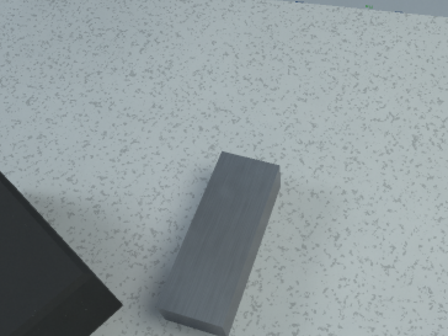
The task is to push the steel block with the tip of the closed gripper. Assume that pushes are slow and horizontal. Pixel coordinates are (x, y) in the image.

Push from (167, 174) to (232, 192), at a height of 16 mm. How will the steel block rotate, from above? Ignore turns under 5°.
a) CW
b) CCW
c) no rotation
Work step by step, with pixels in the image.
In the image, it goes mostly right.
The center of mass is at (224, 240).
The push's line passes above the center of mass.
Pushing right, above the center of mass, turns it clockwise.
Answer: a
